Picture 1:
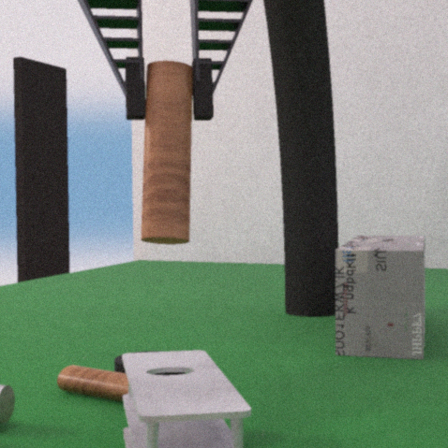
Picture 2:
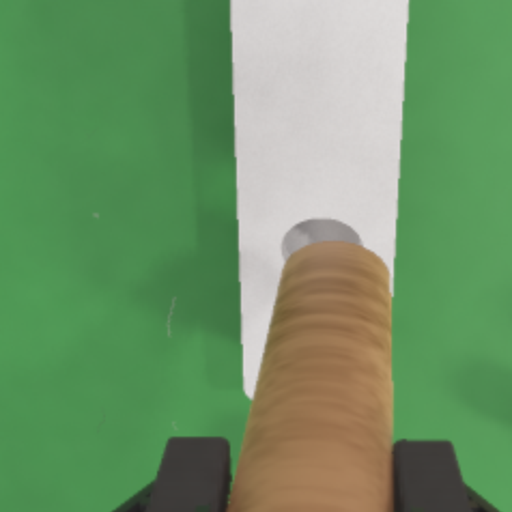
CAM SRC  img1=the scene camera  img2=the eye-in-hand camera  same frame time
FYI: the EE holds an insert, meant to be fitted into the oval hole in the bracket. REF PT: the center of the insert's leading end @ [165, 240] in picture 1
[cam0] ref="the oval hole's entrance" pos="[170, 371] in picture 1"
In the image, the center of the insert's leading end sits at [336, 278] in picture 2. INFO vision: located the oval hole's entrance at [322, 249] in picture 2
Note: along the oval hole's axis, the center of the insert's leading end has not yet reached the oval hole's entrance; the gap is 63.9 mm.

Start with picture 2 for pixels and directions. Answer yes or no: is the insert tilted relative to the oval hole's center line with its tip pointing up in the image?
yes
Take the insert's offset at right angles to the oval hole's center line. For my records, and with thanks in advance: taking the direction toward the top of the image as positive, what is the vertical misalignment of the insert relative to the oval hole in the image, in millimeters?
+3.0 mm
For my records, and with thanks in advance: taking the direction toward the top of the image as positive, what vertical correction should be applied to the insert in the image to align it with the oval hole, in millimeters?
-3.0 mm
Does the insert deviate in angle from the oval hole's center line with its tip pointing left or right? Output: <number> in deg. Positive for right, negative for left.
+4
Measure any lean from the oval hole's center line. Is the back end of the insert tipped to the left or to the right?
left
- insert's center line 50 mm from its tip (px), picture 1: [167, 142]
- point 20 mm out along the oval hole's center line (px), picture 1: [170, 330]
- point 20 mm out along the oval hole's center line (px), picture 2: [323, 260]
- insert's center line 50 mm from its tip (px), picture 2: [321, 412]
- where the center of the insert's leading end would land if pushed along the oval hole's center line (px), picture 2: [330, 238]
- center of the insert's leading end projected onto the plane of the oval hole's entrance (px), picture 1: [166, 372]
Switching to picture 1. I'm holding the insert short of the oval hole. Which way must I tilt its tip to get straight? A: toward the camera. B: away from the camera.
B
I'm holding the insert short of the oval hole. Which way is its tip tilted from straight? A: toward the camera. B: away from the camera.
A
